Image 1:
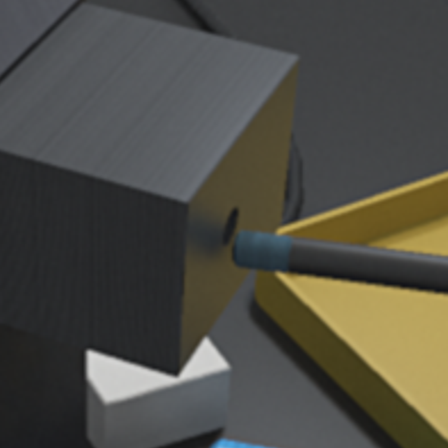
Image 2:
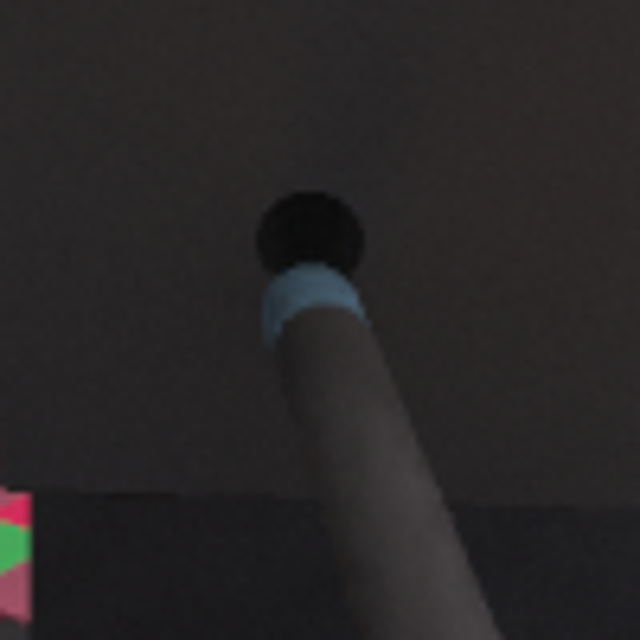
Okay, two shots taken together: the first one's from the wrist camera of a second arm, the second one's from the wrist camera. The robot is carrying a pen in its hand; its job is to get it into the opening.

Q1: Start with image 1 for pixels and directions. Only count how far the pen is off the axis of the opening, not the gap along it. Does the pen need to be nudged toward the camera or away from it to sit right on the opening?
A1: Toward it

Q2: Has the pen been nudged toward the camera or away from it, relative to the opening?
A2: Away from it

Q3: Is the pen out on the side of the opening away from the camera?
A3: Yes

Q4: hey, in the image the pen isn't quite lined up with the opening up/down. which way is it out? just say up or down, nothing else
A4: down

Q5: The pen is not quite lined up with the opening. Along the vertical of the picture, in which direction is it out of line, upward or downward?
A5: Downward

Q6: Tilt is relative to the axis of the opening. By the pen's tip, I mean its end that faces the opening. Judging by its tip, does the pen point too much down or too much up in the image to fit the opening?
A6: down

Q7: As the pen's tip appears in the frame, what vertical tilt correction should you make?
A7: Tip tilted up
